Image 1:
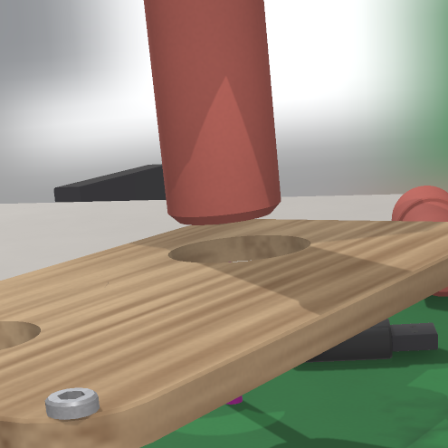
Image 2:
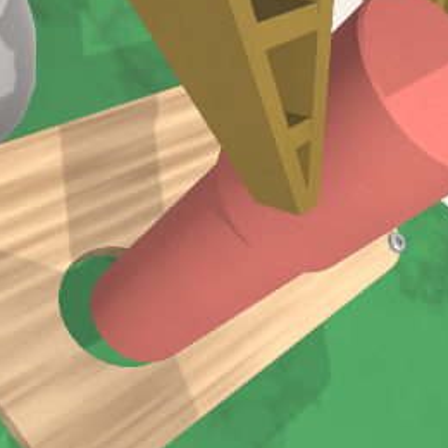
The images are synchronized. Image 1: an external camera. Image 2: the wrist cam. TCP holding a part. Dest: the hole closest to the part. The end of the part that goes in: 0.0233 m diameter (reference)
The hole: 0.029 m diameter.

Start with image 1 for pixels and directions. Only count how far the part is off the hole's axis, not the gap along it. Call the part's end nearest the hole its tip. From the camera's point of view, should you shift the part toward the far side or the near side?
The near side
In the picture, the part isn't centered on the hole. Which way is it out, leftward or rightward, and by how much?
Leftward, 2.3 mm
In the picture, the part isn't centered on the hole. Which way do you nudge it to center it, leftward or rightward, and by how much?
Rightward, 2.3 mm
